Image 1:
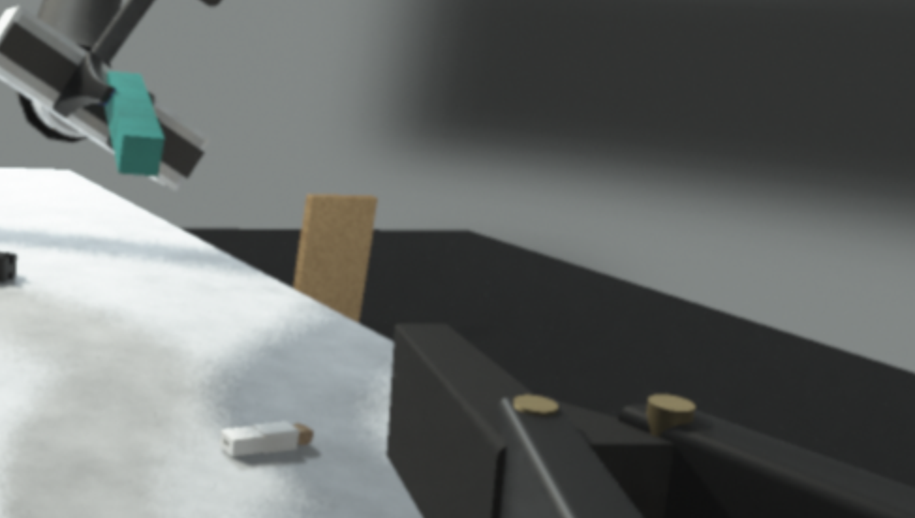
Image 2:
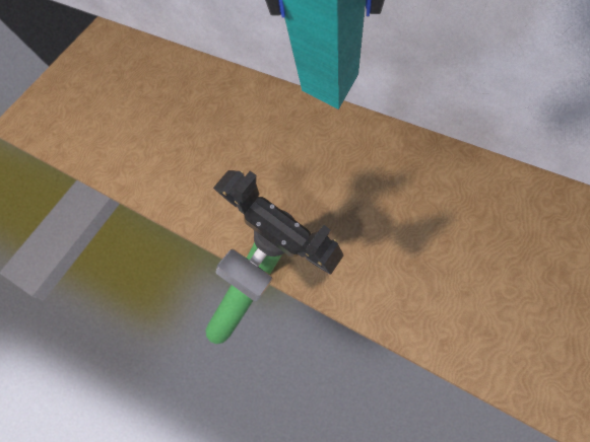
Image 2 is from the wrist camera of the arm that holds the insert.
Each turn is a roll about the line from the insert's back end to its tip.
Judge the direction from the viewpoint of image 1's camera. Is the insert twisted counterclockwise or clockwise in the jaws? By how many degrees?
Counterclockwise, 29°
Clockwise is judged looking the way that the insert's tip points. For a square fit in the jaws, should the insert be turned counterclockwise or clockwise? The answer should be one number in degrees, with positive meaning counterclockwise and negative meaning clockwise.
29
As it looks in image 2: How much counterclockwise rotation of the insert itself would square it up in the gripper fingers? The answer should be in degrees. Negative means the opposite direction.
29
